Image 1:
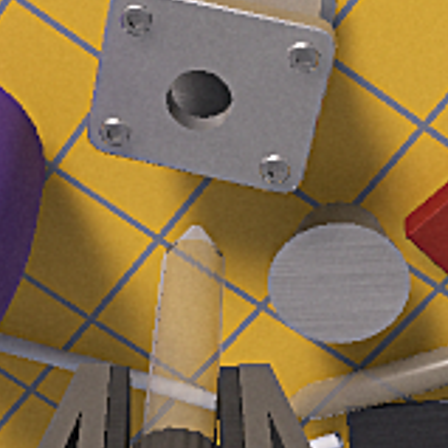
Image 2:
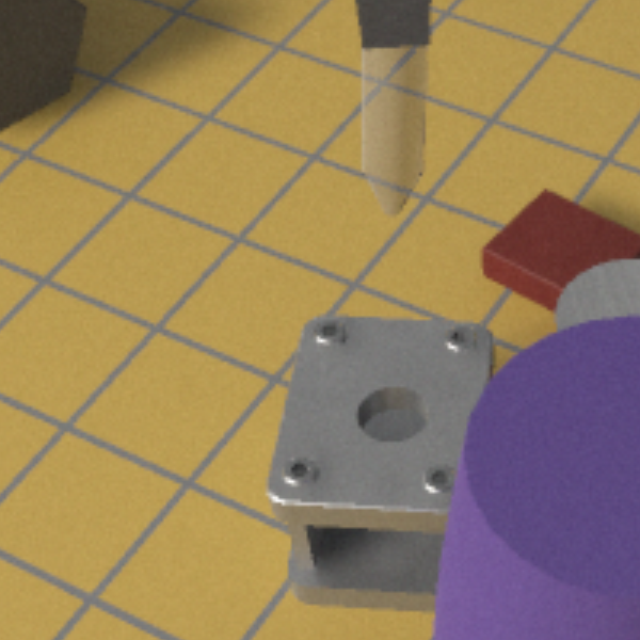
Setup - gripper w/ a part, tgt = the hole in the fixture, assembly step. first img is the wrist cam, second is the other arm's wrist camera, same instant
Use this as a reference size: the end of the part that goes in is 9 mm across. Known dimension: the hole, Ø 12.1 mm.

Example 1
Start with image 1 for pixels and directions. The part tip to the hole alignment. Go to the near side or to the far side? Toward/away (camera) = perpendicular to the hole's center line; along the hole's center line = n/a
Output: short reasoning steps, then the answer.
Image 1: tip at [196, 231], hole at [199, 100]
Image 2: tip at [392, 211], hole at [393, 413]
Let g be the gap along the axis, d the offset away from image 1's camera, and s the offset to the right in image 1
s ≈ 5.2 mm
In image 1 it looks 19.0 mm out along the axis: 0.41 g + 0.91 d - 0.03 s = 19.0
In image 2 it looks 29.7 mm out along the axis: 0.64 g - 0.21 d + 0.74 s = 29.7
Solving: g = 41.2 mm, d = 2.5 mm
Answer: near side
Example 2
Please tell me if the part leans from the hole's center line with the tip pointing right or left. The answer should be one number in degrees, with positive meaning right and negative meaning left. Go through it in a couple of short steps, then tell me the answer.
Tip at [196, 231]
30 mm back along its center line: [185, 365]
If it were straight, that would be at [167, 346]
The difference has a component of 22.3 px right
At about 7.83 px/mm, that's 22.3 / 7.83 = 2.8 mm
Its tail end leans asin(2.8 / 30) = 5° that way, so its tip points left
Answer: -5
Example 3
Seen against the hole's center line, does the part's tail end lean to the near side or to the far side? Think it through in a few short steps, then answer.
Tip at [196, 231]
30 mm back along its center line: [185, 365]
If it were straight, that would be at [167, 346]
The difference has a component of 14.8 px to the far side
At about 6.15 px/mm, that's 14.8 / 6.15 = 2.4 mm
Its tail end leans asin(2.4 / 30) = 5° that way, so its tip points to the near side
Answer: far side
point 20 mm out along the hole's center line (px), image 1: [184, 148]
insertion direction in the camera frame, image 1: [0.14, -0.31, 0.94]
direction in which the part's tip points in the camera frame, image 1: [0.06, -0.40, 0.91]
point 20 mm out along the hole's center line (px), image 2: [382, 332]
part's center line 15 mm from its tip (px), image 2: [393, 126]
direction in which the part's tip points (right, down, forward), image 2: [-0.07, 0.67, 0.74]
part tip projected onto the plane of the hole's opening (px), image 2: [412, 391]
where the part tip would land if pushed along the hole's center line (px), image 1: [223, 119]
